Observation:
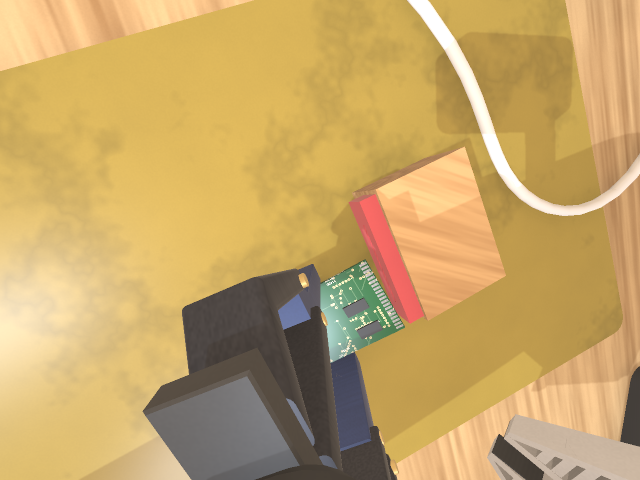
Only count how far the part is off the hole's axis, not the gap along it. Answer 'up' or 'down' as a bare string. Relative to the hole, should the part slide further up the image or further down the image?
up
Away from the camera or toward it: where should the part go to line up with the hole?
Toward it
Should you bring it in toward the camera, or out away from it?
In toward the camera
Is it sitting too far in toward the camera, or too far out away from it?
Too far out away from it
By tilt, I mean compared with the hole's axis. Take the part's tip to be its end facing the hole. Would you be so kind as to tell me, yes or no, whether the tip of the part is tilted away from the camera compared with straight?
No
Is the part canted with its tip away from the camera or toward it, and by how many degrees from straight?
Tip toward the camera, 19°
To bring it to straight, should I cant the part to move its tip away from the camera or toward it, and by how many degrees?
Tip away from the camera, 19°
